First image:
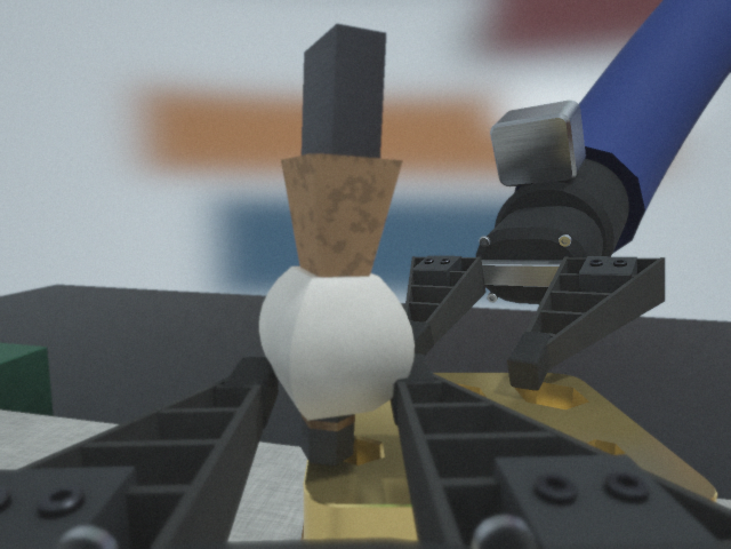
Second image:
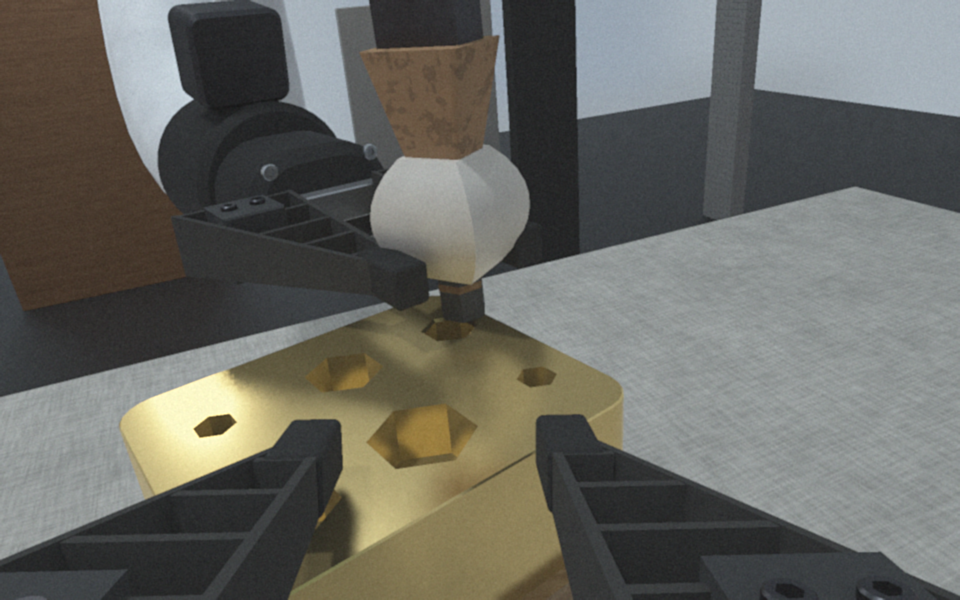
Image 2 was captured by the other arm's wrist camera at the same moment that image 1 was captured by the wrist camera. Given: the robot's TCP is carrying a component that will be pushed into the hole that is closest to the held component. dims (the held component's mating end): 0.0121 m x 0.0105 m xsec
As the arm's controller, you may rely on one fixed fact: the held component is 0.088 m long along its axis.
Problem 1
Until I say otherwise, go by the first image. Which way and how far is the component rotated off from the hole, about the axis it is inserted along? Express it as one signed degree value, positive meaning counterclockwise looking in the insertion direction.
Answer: +21.3°
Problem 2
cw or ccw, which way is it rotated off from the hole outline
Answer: ccw
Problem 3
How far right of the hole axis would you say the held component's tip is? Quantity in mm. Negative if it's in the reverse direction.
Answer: -7.0
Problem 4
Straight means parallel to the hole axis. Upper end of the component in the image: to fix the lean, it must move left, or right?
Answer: left
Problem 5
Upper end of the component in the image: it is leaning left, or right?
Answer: right
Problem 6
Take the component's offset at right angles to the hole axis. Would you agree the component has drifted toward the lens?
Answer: Yes
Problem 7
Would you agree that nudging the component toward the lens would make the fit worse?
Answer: Yes
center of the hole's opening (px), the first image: (357, 449)
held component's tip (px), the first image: (326, 452)
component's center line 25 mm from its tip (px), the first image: (330, 346)
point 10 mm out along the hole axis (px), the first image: (357, 408)
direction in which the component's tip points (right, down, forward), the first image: [-0.05, 0.99, 0.15]
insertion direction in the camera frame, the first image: [-0.01, 0.99, 0.15]
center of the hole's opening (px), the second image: (449, 328)
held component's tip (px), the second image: (464, 312)
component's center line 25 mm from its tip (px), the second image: (452, 220)
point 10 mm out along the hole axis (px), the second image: (445, 291)
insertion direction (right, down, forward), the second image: [0.08, 0.90, 0.42]
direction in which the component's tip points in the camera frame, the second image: [0.11, 0.89, 0.44]
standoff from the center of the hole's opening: 0.8 mm
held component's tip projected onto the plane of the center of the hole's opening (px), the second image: (464, 315)
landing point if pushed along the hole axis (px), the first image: (326, 456)
